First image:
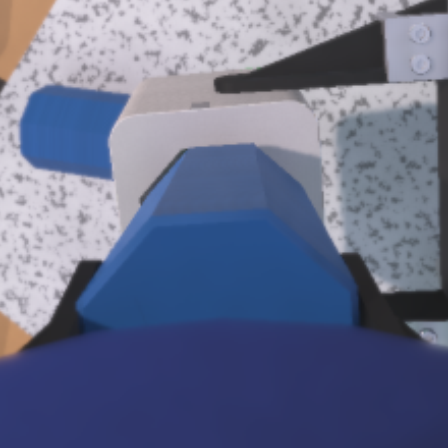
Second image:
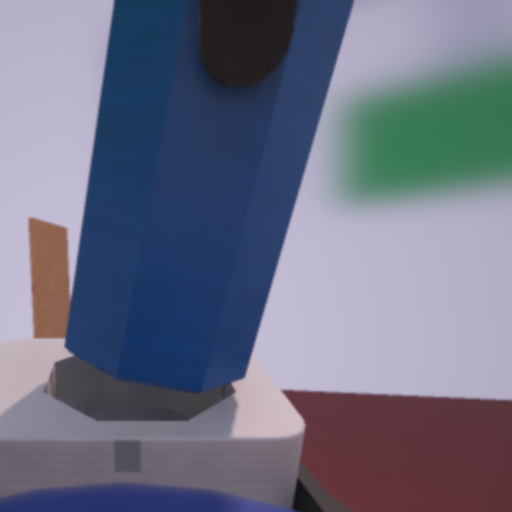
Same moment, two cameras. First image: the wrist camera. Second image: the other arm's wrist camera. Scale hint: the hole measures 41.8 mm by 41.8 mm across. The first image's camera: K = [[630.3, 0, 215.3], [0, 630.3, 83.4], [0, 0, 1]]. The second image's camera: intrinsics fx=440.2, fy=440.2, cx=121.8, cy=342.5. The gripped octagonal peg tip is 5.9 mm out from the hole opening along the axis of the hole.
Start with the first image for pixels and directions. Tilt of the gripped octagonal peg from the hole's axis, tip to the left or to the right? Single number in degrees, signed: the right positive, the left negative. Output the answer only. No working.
2
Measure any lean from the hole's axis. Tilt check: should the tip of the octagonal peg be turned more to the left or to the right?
left
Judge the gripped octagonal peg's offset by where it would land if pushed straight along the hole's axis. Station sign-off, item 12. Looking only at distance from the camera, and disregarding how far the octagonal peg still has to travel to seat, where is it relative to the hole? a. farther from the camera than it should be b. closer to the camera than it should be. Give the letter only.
b
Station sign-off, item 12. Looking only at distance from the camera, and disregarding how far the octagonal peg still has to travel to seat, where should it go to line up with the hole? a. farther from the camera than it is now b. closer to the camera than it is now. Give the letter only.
a
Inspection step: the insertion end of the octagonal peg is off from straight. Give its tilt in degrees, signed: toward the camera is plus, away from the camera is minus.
-10°
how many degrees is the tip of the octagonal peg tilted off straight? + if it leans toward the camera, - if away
-10°
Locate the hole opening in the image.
(222, 222)
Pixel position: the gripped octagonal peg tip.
(227, 220)
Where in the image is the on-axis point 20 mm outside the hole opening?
(223, 258)
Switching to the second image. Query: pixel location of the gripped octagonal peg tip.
(152, 354)
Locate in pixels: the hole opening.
(138, 375)
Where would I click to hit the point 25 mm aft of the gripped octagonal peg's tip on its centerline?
(175, 244)
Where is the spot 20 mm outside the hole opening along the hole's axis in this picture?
(139, 292)
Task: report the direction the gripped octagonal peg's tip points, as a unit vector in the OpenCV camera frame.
[-0.18, 0.93, 0.31]
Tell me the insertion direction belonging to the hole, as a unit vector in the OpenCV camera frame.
[0.00, 0.94, 0.34]
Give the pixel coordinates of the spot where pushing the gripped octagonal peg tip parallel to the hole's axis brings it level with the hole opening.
(151, 378)
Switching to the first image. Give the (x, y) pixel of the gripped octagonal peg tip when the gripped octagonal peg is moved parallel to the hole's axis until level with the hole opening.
(226, 211)
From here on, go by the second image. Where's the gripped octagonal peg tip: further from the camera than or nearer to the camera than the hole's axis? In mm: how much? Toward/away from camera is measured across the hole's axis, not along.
nearer, 1.2 mm
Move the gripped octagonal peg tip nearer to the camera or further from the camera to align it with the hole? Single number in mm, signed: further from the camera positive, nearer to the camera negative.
1.2
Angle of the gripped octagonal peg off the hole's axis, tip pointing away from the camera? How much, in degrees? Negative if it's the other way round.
-2
